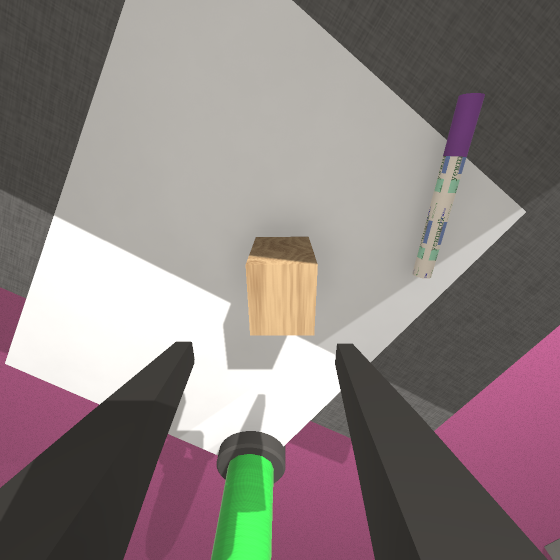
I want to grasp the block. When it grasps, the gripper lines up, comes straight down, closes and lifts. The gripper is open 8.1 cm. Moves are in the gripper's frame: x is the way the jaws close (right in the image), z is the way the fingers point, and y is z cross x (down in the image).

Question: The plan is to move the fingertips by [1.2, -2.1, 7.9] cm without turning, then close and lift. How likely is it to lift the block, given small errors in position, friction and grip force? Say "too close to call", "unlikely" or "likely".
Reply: likely

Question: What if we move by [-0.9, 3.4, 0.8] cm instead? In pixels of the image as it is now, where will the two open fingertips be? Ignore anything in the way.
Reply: [190, 385] and [315, 386]

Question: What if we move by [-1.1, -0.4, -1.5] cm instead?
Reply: [162, 363] and [320, 365]
